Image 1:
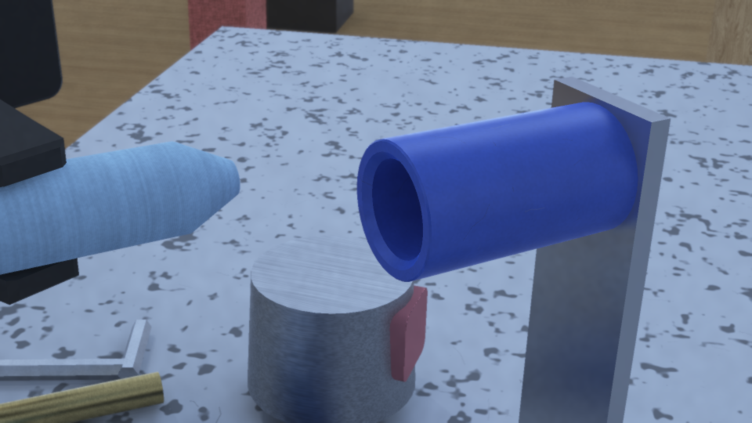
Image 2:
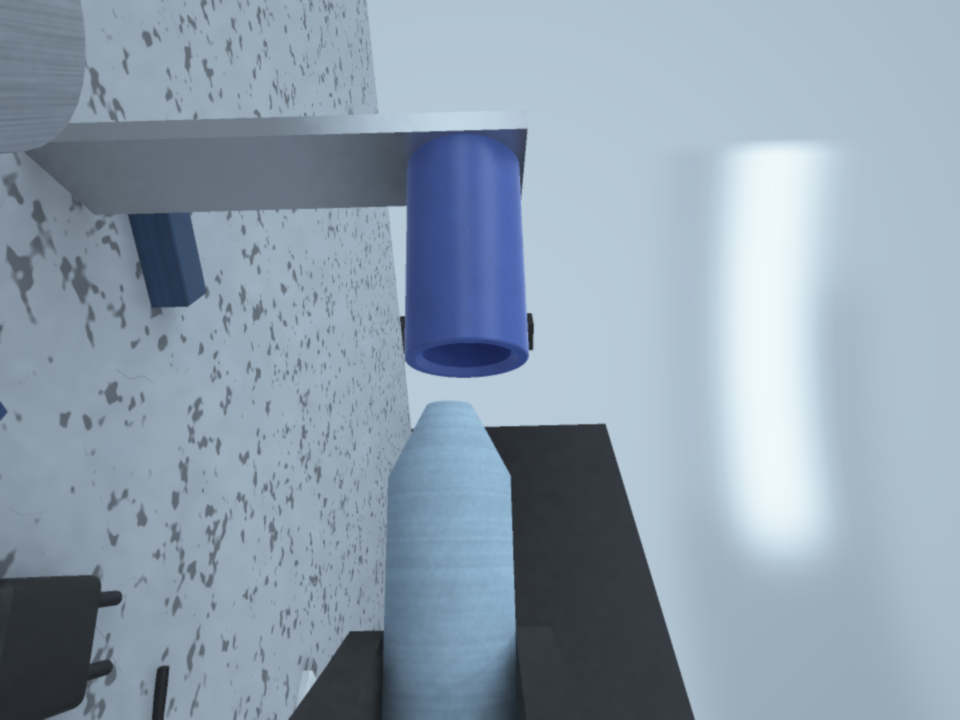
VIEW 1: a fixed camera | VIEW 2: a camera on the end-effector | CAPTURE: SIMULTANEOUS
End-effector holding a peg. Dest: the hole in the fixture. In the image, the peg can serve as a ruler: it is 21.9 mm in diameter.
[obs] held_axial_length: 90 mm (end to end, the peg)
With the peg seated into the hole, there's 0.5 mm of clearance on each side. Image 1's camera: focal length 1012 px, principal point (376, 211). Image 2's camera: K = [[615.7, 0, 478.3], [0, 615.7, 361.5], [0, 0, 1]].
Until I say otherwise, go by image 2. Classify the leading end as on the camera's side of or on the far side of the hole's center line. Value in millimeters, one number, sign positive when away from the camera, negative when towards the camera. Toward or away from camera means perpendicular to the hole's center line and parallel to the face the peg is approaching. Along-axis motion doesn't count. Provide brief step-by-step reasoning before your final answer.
Image 2: leading end at (449, 406), hole at (466, 360)
Image 1: leading end at (233, 177), hole at (390, 211)
Let g be the gap along the axis, d the offset away from image 2's camera, and s the offset to the right in image 2
s ≈ -3.9 mm
In image 2 it looks 8.5 mm out along the axis: 0.95 g + 0.32 d = 8.5
In image 1 it looks 35.0 mm out along the axis: 0.88 g - 0.4 d - 0.24 s = 35.0
Solving: g = 21.6 mm, d = -37.6 mm
Answer: -37.6
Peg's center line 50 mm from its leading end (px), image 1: (16, 219)
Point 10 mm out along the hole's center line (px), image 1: (350, 220)
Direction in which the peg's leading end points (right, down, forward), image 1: [0.87, -0.19, 0.46]
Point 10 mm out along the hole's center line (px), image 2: (467, 398)
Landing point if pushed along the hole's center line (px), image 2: (448, 300)
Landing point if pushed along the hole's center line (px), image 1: (313, 162)
